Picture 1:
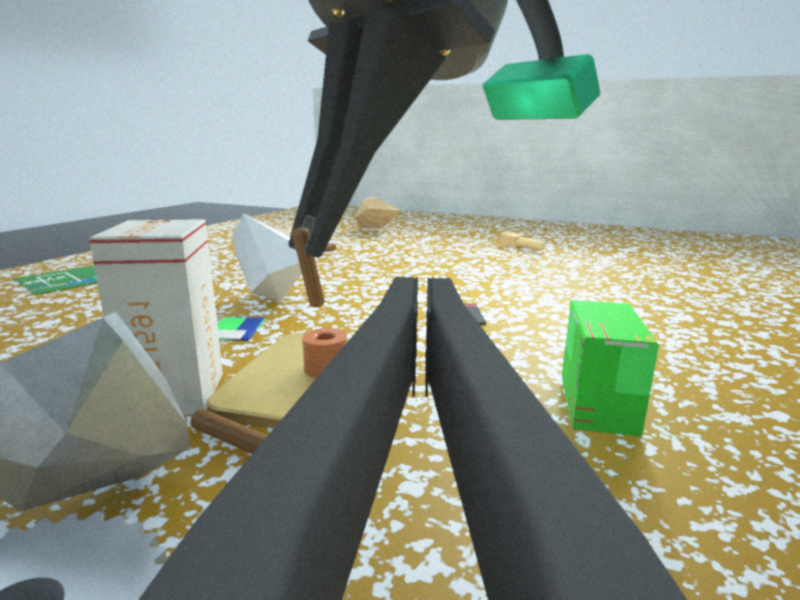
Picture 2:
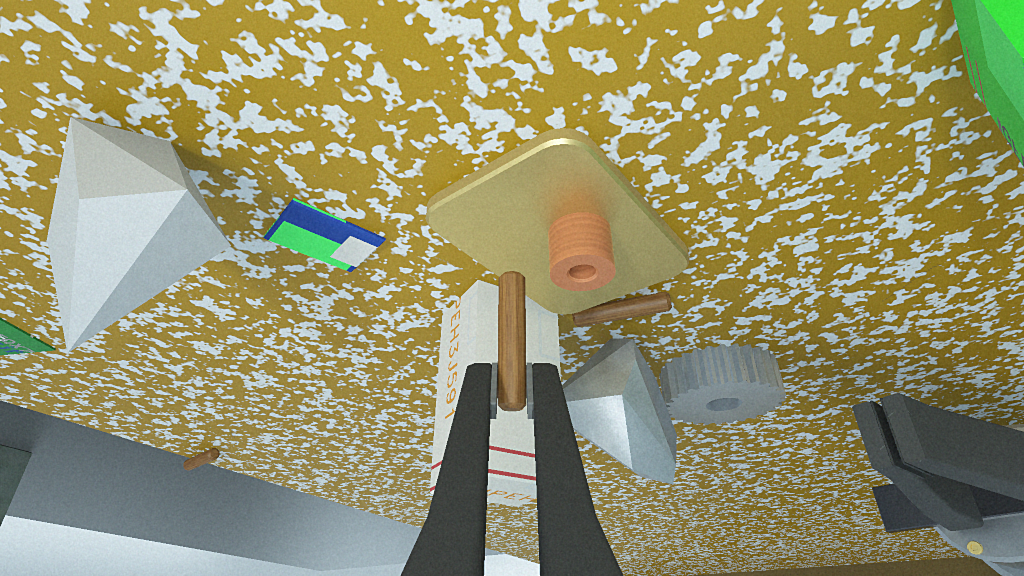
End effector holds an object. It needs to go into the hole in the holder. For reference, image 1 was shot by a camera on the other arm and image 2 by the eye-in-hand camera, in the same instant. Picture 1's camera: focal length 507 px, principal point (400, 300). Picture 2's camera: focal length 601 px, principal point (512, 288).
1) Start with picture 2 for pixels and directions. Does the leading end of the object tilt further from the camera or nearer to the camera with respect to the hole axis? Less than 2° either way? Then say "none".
Nearer
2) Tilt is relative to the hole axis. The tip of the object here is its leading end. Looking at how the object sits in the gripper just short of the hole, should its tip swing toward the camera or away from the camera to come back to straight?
Its tip should swing 11.3° away from the camera.
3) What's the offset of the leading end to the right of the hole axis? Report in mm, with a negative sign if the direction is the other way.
-19.3
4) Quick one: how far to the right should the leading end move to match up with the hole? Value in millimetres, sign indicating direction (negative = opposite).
+19.3
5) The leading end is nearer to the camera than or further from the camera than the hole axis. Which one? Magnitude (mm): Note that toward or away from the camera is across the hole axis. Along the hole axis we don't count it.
Nearer, 10.0 mm
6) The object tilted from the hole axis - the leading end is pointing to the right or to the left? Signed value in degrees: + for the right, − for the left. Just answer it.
+0.9
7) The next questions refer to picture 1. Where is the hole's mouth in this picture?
(324, 335)
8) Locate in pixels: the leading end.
(317, 305)
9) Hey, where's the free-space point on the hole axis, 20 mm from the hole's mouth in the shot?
(322, 289)
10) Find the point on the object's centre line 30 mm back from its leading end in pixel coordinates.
(302, 242)
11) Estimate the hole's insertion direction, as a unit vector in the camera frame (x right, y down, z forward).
[-0.01, 0.95, 0.31]
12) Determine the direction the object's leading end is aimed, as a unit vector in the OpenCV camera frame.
[0.15, 0.89, 0.42]
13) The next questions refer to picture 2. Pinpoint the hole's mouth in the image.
(582, 273)
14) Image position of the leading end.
(511, 274)
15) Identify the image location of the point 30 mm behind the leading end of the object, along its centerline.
(511, 386)
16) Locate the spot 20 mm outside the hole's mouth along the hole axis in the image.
(587, 336)
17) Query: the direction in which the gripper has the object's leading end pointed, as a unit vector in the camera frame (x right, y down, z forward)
[0.00, -0.93, 0.36]
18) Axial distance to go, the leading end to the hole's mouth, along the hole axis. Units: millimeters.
6.1 mm
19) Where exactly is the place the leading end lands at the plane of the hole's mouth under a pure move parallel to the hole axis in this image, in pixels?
(511, 256)
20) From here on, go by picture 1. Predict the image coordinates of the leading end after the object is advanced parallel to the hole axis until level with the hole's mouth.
(318, 318)
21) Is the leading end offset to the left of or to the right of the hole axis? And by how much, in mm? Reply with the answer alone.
Left, 2.4 mm
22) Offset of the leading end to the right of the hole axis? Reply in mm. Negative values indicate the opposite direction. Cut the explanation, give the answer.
-2.4
